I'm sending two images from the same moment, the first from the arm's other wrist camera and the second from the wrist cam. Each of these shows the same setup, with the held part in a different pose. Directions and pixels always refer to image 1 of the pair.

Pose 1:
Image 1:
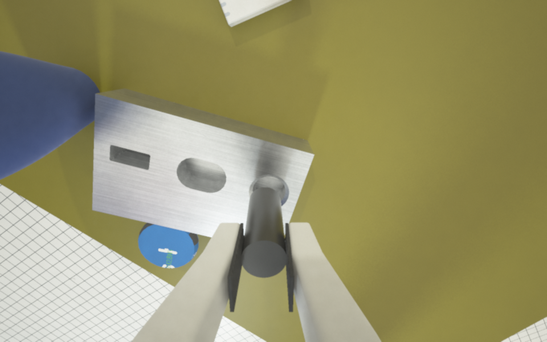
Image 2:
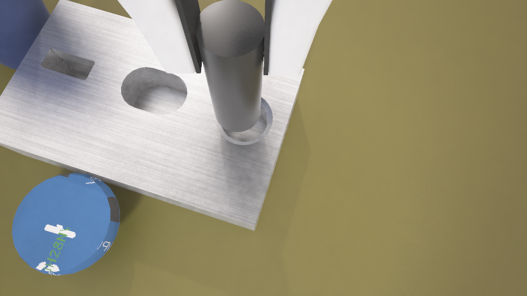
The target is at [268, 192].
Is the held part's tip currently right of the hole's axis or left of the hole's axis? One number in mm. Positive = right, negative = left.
-2.1
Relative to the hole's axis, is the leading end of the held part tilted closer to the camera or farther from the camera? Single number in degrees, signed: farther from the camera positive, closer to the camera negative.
2
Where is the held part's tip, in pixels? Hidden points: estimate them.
[265, 201]
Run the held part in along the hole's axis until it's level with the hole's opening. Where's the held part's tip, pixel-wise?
[265, 194]

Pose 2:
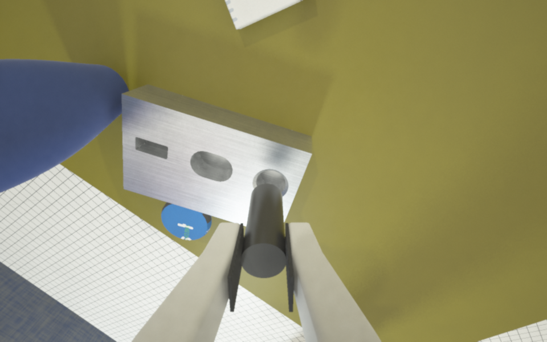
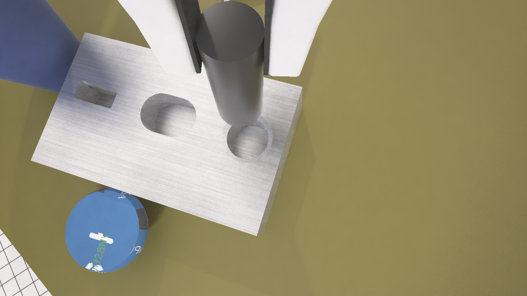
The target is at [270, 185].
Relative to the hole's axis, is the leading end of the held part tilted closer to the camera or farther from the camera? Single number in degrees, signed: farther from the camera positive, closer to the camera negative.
6
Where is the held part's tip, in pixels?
[266, 197]
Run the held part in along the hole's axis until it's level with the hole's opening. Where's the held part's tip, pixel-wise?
[272, 175]

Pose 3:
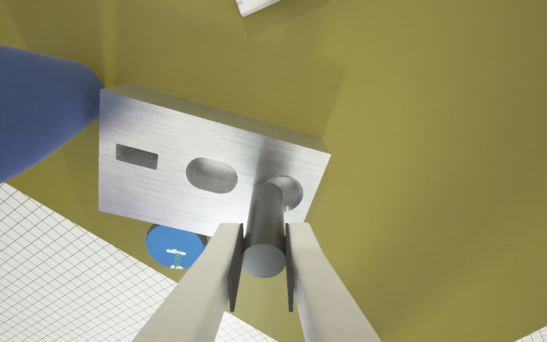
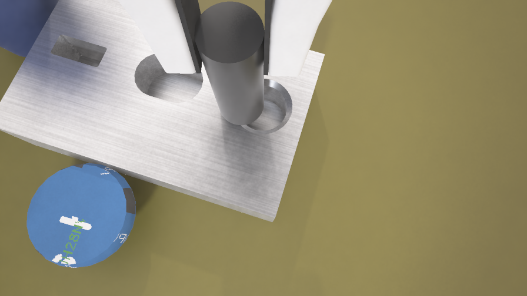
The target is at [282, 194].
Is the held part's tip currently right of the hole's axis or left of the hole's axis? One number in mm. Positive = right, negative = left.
-8.1
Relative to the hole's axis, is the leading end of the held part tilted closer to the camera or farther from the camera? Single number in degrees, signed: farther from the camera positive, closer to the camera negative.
-1
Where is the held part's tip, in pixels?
[267, 196]
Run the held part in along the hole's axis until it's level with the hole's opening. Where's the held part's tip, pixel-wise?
[267, 194]

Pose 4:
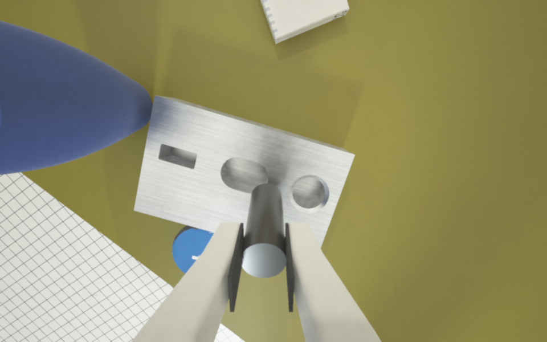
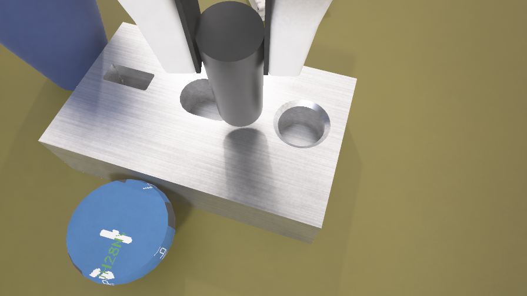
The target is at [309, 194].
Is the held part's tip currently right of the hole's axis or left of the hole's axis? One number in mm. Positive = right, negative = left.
-24.0
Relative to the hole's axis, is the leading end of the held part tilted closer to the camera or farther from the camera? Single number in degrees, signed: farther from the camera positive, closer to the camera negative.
-12
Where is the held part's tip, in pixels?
[266, 197]
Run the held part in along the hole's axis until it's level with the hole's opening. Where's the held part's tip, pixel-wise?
[267, 192]

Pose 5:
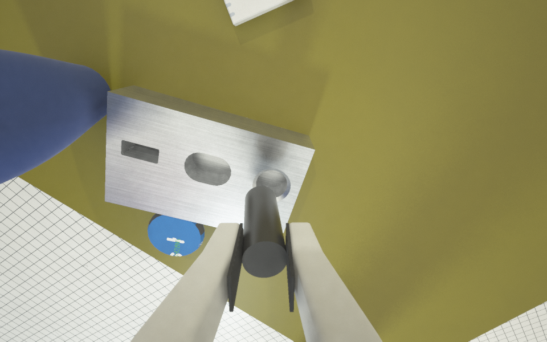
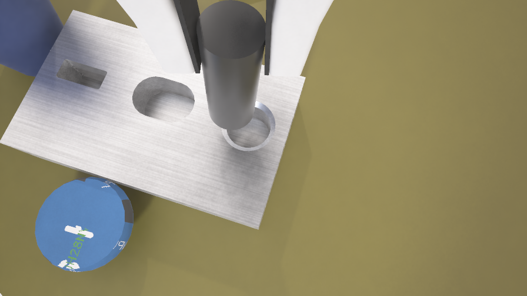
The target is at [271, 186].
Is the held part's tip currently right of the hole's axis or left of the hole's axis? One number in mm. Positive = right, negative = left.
-5.8
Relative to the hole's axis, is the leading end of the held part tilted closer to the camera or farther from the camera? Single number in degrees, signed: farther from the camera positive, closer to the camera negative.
3
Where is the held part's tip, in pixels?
[260, 200]
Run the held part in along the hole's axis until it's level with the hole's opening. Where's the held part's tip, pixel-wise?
[261, 185]

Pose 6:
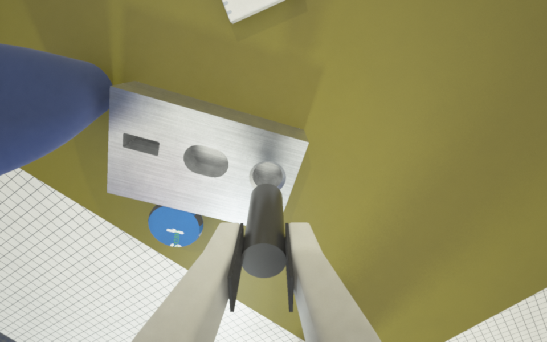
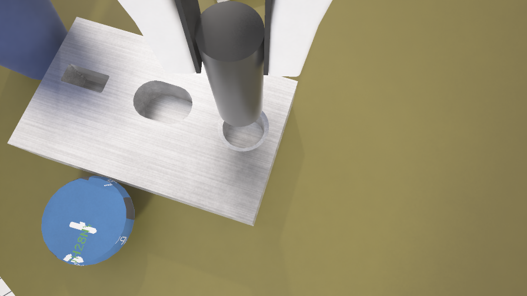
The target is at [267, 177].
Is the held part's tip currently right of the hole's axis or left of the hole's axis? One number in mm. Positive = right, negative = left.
0.0
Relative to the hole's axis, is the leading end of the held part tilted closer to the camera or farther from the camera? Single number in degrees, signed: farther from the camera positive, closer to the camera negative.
0
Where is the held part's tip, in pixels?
[266, 197]
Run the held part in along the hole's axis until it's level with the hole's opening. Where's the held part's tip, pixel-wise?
[267, 177]
